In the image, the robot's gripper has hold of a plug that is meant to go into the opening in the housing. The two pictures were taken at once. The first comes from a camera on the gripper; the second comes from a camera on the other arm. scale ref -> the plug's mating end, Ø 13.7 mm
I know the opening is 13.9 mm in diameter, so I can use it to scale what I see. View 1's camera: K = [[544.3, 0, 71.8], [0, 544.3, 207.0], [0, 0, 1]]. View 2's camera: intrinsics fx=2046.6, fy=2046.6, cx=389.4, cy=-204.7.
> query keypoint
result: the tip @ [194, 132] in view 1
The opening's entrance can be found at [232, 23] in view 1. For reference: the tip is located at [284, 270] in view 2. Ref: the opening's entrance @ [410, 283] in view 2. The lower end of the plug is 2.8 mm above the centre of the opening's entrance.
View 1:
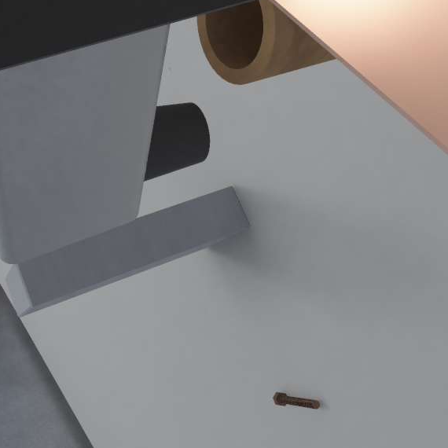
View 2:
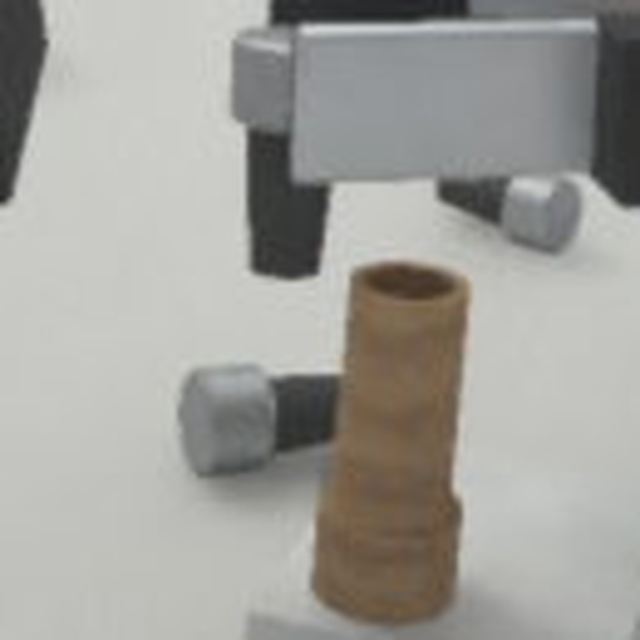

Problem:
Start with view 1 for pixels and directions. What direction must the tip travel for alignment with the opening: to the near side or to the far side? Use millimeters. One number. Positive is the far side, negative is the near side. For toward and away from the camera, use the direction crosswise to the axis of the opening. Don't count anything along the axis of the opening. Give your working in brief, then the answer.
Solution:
View 1: tip at [194, 132], opening at [232, 23]
View 2: tip at [284, 270], opening at [410, 283]
Let g be the gap along the axis, d the offset away from view 1's camera, and s the offset downward in view 1
s ≈ 15.4 mm
In view 1 it looks 9.0 mm out along the axis: 0.8 g + 0.59 d - 0.06 s = 9.0
In view 2 it looks -18.9 mm across the axis (right is positive): -0.87 d - 0.49 s = -18.9
Solving: g = 2.8 mm, d = 13.1 mm
Answer: -13.1
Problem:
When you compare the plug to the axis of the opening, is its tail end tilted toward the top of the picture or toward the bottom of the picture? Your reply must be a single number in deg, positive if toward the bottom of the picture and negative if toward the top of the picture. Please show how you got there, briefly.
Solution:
Tip at [194, 132]
10 mm back along its center line: [142, 144]
If it were straight, that would be at [144, 147]
The difference has a component of 3.4 px toward the top of the picture
At about 5.8 px/mm, that's 3.4 / 5.8 = 0.6 mm
Its tail end leans asin(0.6 / 10) = 3° that way, so its tip points toward the bottom of the picture
Answer: -3
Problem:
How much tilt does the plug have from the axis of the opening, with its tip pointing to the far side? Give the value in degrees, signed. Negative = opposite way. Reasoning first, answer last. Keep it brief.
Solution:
If it were straight, the plug would be seen about 59° from end-on
It's seen about 63° from end-on
Its tail end leans 63 - 59 = 4° to the far side, so its tip points to the near side
Answer: -4
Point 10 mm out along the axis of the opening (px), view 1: [175, 36]
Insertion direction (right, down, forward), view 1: [0.91, -0.29, 0.28]
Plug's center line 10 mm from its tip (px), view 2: [288, 204]
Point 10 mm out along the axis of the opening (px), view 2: [415, 220]
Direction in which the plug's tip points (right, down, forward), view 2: [-0.05, 1.00, 0.04]
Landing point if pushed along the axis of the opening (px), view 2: [283, 287]
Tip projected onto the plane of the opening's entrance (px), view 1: [207, 128]
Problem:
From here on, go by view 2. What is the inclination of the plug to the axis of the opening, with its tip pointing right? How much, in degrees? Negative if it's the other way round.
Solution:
2
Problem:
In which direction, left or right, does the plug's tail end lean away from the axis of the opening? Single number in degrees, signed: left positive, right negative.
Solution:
2
